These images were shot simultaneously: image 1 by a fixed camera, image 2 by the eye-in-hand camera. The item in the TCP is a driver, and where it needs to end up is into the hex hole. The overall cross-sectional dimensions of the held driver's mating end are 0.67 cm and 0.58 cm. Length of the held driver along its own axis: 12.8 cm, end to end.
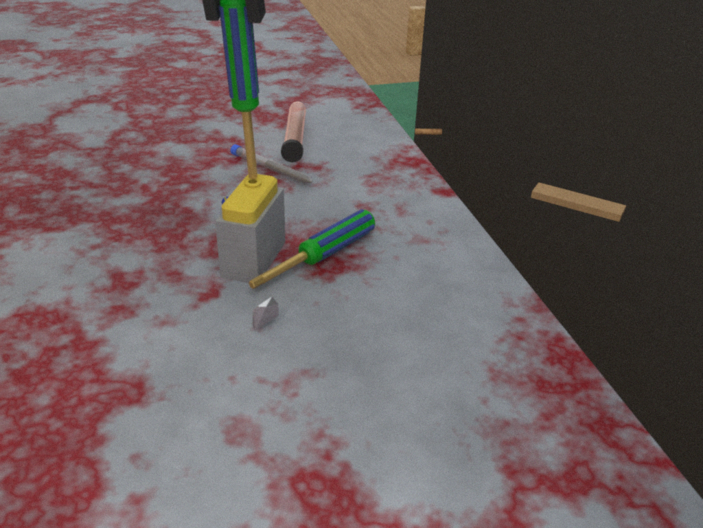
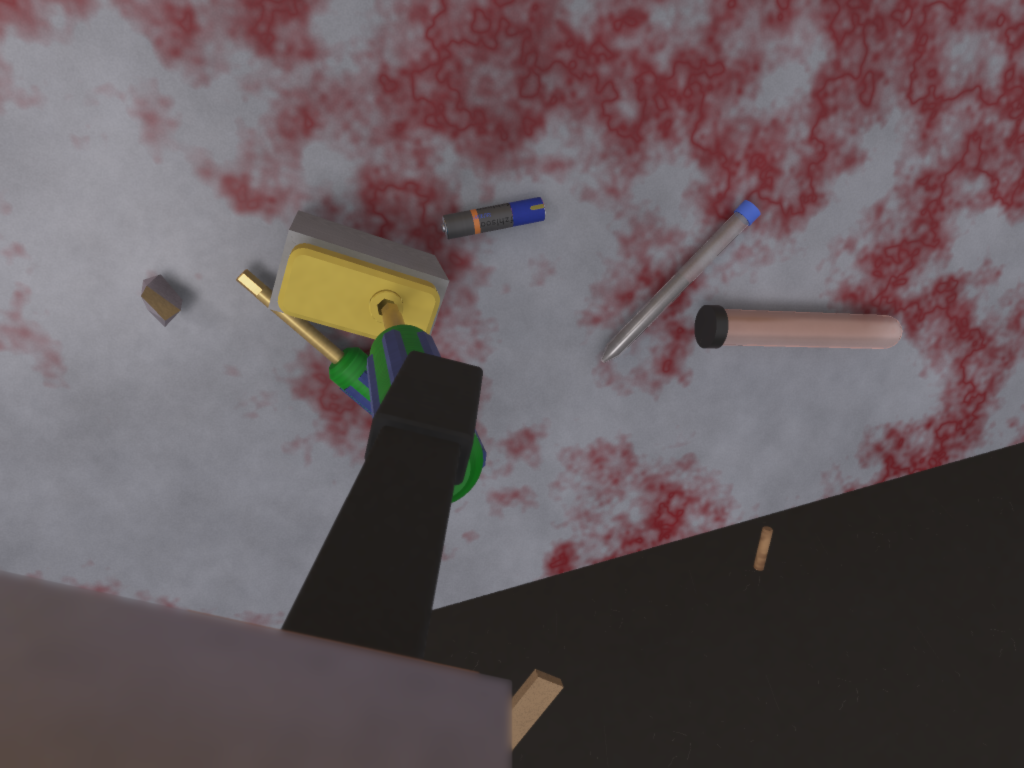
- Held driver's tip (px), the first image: (253, 177)
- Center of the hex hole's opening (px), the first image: (252, 181)
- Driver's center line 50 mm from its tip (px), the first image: (246, 113)
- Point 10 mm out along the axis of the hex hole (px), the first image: (252, 169)
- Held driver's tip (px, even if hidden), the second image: (390, 311)
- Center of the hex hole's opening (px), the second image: (386, 308)
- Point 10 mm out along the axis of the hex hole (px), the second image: (387, 315)
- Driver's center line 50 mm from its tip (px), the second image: (401, 350)
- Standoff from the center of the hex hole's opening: 2.5 mm
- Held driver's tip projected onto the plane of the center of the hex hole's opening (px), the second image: (390, 309)
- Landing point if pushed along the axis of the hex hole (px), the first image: (253, 180)
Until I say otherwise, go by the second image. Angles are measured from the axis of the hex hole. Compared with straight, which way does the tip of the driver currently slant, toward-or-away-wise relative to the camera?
Away from the camera
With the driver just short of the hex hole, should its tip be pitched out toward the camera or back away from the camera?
Out toward the camera
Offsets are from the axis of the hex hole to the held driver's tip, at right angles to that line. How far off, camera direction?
0.6 mm too far from the camera.
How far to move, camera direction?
0.6 mm toward the camera.
